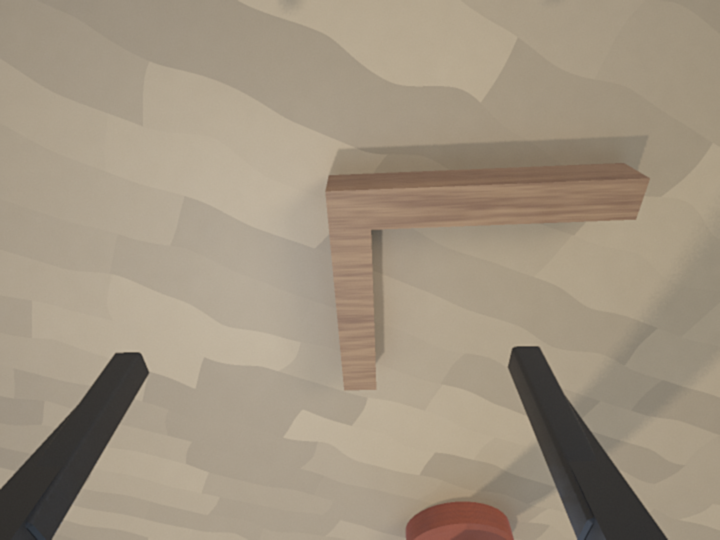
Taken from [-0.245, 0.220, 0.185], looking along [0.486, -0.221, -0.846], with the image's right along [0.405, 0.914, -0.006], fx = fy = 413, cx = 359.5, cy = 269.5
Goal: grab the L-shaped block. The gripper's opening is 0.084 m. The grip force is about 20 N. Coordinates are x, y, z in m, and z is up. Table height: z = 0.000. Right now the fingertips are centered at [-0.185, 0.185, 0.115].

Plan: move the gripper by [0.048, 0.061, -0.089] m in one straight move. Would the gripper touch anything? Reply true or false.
false

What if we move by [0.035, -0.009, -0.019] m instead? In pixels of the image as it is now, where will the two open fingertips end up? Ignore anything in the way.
[224, 400] and [489, 396]
